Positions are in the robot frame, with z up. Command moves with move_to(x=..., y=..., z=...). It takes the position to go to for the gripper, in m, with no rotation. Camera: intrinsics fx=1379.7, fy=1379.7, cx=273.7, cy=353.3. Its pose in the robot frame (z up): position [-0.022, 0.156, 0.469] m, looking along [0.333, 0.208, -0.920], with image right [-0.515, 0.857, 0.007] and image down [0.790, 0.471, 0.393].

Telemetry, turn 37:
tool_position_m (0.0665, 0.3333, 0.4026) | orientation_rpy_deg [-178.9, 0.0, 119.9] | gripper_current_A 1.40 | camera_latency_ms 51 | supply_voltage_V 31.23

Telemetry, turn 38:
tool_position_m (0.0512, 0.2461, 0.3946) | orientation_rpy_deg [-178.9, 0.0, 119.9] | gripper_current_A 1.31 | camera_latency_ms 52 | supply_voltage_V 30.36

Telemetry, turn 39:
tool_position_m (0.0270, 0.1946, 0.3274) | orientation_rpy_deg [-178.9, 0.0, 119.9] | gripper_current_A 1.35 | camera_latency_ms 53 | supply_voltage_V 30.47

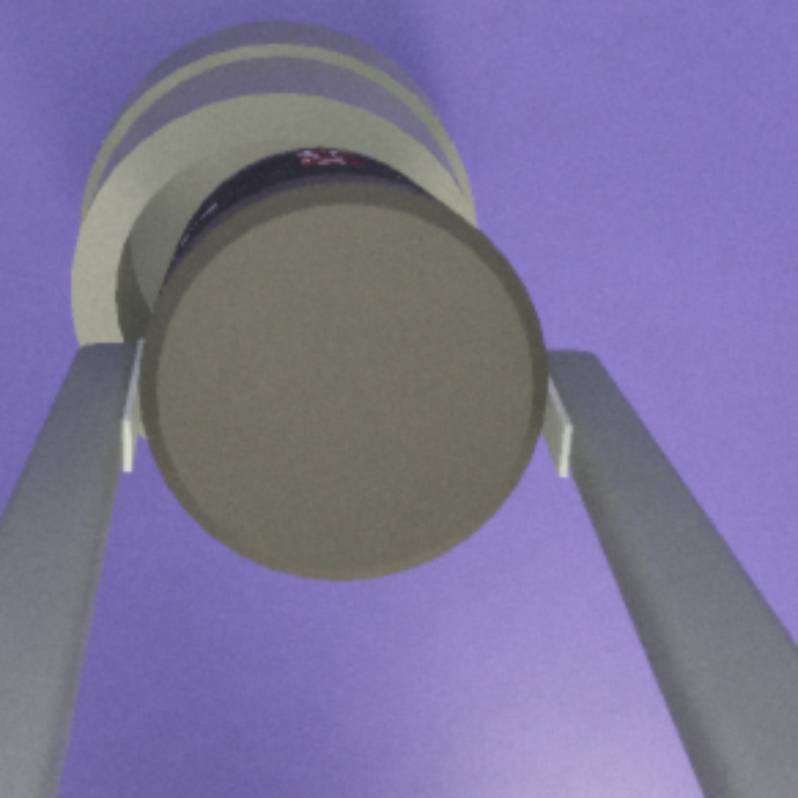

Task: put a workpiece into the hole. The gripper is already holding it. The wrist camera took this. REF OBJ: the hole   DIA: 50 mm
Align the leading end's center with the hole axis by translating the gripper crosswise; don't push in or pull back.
move_to(x=0.0337, y=0.1925, z=0.3274)

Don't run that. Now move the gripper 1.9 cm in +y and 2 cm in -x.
move_to(x=0.0070, y=0.2136, z=0.3274)
